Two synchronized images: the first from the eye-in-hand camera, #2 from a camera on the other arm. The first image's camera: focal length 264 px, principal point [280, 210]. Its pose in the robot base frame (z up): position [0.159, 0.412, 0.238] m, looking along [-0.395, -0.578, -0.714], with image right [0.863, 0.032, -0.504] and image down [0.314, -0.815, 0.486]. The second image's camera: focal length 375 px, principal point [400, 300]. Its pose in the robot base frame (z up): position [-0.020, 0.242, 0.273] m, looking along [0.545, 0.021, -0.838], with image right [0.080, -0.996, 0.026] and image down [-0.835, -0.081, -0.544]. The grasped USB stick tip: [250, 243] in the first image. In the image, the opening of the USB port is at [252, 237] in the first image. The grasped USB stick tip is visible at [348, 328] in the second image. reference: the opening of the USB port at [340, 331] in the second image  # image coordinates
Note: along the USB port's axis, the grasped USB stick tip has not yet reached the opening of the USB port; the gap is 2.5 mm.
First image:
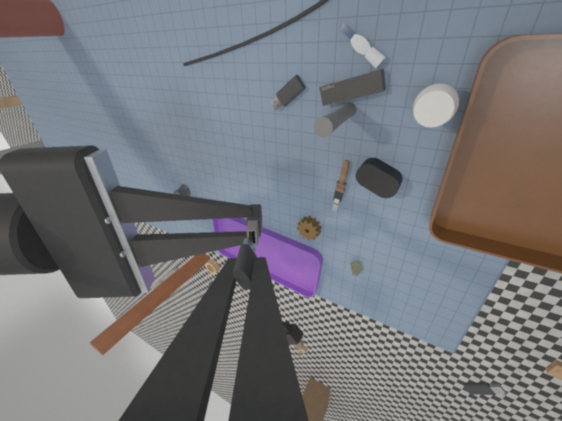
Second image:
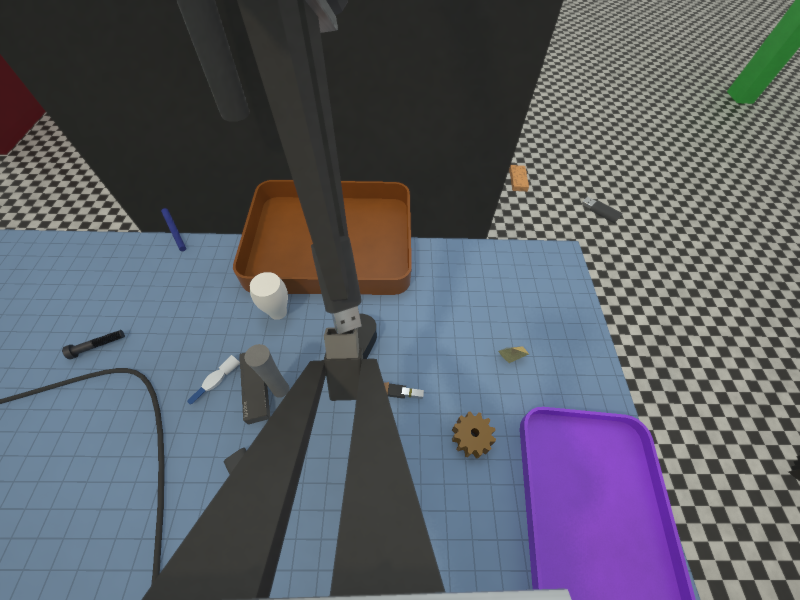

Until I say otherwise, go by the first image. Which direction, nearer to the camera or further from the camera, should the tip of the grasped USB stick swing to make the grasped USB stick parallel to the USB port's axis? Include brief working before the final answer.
Tip at [250, 243]
30 mm back along its center line: [245, 267]
If it were straight, that would be at [246, 270]
The difference has a component of 2.8 px nearer to the camera
At about 1.09 px/mm, that's 2.8 / 1.09 = 2.6 mm
Its rear end leans asin(2.6 / 30) = 5° that way, so its tip points further from the camera
=> nearer
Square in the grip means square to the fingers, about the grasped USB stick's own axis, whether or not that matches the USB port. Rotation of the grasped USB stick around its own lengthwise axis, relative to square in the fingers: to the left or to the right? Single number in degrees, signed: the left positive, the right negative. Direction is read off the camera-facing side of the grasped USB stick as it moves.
26
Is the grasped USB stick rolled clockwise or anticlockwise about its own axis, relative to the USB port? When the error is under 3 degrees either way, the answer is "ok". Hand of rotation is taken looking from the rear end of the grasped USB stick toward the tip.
anticlockwise
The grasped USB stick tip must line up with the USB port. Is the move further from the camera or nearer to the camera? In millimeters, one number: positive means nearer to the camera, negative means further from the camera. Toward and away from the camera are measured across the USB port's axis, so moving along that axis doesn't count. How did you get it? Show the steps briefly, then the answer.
The first image: tip at [250, 243], USB port at [252, 237]
The second image: tip at [348, 328], USB port at [340, 331]
Let g be the gap along the axis, d the offset away from the first image's camera, and s the offset to the right in the first image
s ≈ -0.9 mm
In the first image it looks 5.1 mm out along the axis: 0.59 g + 0.81 d = 5.1
In the second image it looks 0.9 mm out along the axis: 0.86 g - 0.2 d + 0.47 s = 0.9
Solving: g = 2.6 mm, d = 4.4 mm
=> 4.4
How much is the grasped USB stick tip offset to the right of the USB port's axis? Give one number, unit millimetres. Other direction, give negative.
-0.9
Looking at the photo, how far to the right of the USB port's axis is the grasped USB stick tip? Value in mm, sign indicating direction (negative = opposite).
-0.9
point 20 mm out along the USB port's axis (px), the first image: [249, 253]
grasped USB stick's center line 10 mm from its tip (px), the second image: [344, 310]
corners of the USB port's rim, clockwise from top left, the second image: [328, 329], [354, 328], [353, 333], [326, 334]
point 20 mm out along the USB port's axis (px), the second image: [336, 294]
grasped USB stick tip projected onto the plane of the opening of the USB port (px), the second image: [349, 333]
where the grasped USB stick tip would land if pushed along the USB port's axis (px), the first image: [250, 241]
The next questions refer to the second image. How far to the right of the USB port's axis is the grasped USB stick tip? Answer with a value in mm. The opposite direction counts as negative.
3.9
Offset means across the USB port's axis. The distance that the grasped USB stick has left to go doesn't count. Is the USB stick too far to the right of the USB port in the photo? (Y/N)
Y
